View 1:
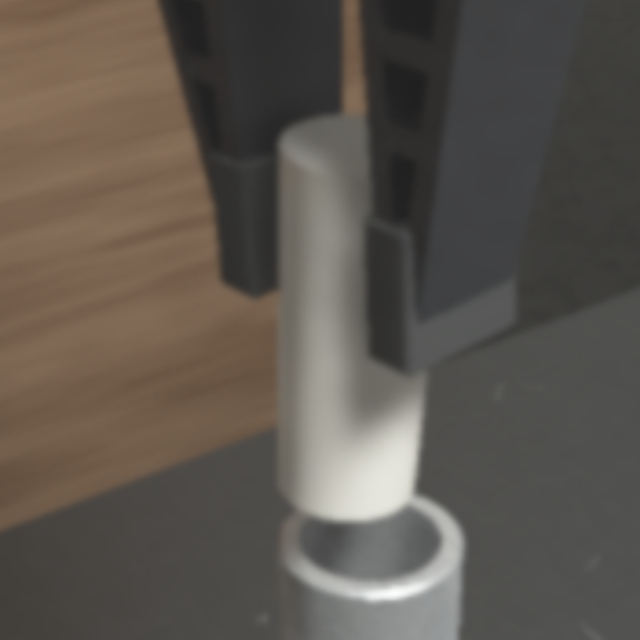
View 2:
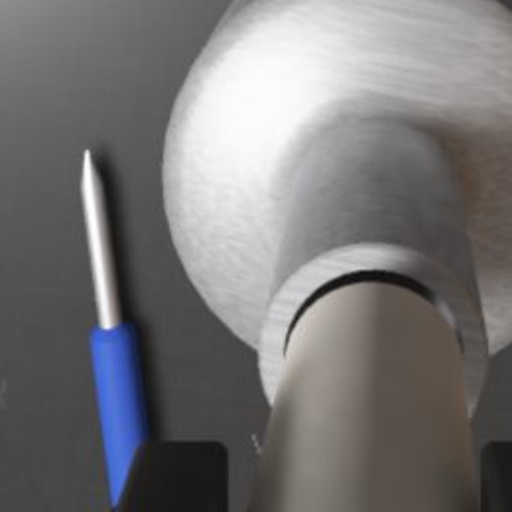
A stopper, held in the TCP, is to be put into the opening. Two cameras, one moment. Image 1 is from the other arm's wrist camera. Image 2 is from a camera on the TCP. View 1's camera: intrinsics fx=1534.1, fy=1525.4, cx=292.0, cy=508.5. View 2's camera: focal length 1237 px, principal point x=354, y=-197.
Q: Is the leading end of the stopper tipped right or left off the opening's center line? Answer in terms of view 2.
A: Right
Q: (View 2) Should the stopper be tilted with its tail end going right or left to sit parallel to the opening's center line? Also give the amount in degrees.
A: 2° right
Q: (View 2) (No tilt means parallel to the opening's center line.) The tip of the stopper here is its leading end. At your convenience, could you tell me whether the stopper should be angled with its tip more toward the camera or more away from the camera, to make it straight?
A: Away
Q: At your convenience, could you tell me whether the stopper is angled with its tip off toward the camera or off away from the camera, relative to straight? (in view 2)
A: Toward
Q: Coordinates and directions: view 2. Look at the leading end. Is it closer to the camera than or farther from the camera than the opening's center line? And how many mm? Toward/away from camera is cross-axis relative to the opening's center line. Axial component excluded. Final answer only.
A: 4 mm closer
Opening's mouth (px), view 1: x=370, y=538
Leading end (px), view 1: x=345, y=481
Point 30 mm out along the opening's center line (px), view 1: x=372, y=342
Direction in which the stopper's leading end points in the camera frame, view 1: [-0.03, 0.82, 0.57]
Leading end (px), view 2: x=373, y=368
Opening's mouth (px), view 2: x=373, y=358
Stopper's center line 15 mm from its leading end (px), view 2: x=367, y=462
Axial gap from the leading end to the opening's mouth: 11 mm
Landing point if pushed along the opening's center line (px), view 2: x=374, y=317
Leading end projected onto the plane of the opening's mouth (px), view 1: x=345, y=551
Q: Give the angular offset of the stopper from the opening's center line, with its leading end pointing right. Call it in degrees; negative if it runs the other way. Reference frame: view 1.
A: -3
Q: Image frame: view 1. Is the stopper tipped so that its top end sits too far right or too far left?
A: right
